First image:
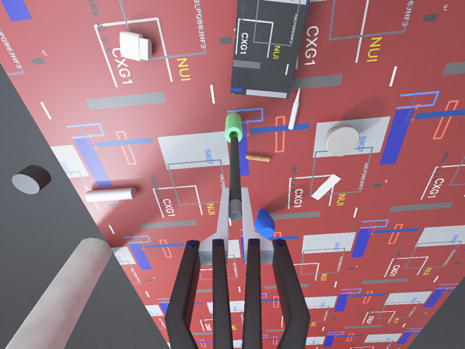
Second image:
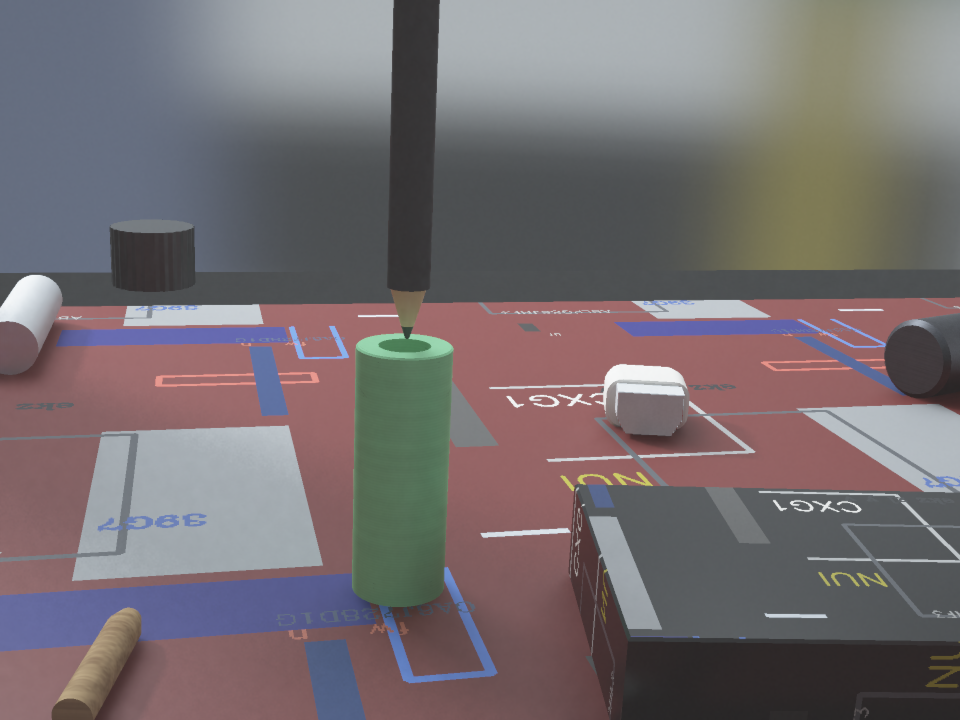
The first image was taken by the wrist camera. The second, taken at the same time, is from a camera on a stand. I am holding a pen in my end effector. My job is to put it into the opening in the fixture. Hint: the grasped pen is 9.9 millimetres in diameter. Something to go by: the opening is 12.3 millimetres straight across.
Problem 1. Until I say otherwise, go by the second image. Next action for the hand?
It's lined up and straight, so push it straight in.
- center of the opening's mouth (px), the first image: [233, 135]
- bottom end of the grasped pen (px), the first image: [234, 135]
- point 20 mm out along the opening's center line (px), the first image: [233, 142]
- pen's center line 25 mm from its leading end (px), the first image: [234, 144]
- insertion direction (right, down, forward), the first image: [0.00, -0.54, 0.84]
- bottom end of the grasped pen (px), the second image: [407, 338]
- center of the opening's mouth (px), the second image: [404, 345]
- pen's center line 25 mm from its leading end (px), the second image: [410, 230]
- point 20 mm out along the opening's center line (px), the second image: [407, 260]
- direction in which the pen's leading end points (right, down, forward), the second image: [-0.04, 0.96, 0.27]
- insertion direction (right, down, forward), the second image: [-0.04, 0.96, 0.27]
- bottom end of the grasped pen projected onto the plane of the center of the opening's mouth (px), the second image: [406, 346]
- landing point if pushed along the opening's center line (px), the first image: [234, 135]
